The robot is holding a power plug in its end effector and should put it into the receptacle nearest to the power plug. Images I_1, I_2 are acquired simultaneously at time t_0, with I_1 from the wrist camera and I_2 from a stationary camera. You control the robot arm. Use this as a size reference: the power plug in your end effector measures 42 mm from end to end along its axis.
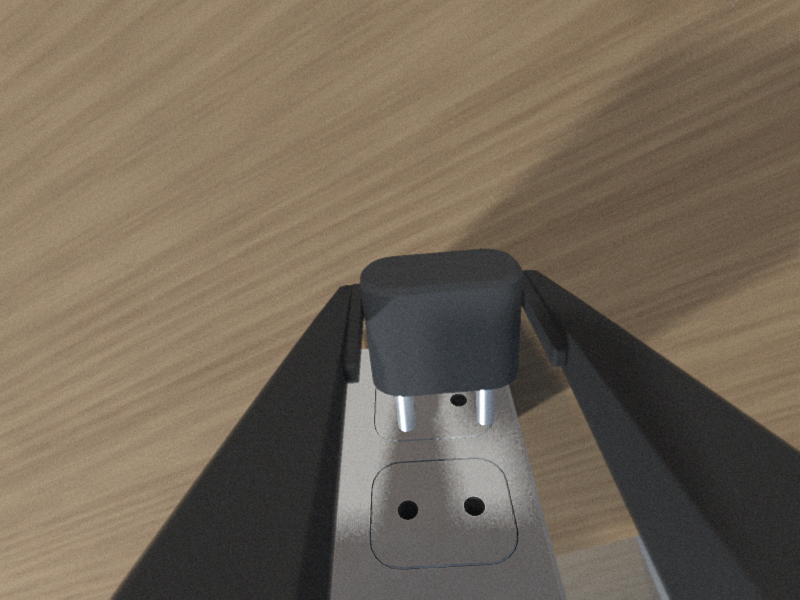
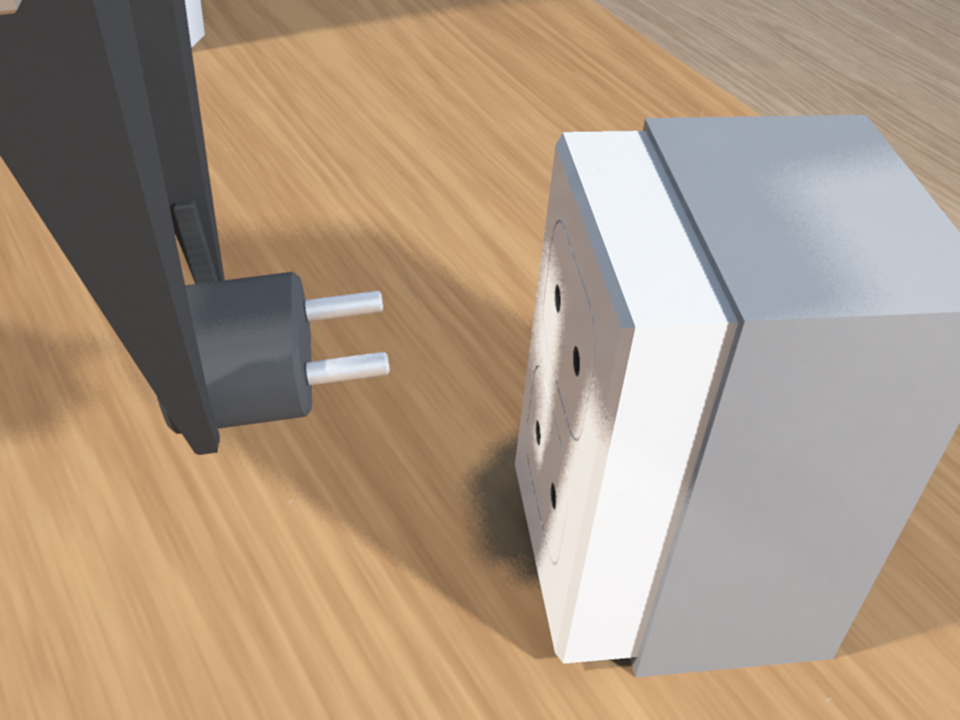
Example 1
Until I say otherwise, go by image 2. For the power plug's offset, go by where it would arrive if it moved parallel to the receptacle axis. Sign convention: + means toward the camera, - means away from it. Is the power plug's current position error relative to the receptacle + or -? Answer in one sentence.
The error is -.

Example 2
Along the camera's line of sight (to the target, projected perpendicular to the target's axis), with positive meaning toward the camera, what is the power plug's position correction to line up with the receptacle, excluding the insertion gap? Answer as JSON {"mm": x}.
{"mm": 2.3}

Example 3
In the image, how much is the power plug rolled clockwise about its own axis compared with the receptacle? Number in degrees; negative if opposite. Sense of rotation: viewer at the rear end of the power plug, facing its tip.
-1

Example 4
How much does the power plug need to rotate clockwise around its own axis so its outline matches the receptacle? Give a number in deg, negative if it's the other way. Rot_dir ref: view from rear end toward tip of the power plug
1

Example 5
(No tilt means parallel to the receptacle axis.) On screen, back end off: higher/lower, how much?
Lower, 5°

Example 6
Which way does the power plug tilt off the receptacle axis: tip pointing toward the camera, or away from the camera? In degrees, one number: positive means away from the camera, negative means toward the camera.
-5

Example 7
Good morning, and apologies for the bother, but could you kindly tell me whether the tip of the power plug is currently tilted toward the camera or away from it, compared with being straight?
Toward

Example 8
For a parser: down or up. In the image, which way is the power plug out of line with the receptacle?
up

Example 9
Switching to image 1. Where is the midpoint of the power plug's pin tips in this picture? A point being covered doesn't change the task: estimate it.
(446, 423)

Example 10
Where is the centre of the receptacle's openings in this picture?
(441, 508)

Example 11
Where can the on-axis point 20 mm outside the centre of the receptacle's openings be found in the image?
(438, 465)

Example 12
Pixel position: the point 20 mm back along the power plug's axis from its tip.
(443, 356)

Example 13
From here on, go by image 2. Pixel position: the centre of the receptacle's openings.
(566, 328)

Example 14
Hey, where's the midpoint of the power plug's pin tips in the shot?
(385, 330)

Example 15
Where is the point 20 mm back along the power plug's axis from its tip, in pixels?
(283, 344)

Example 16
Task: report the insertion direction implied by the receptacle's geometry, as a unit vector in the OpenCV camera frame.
[0.99, -0.05, 0.14]

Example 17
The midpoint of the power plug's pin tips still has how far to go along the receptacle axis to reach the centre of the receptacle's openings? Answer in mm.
35.9 mm

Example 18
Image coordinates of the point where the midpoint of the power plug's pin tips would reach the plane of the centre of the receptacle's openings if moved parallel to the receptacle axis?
(563, 323)

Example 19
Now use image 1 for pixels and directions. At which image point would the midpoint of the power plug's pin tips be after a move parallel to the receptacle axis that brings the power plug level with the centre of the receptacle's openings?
(449, 505)
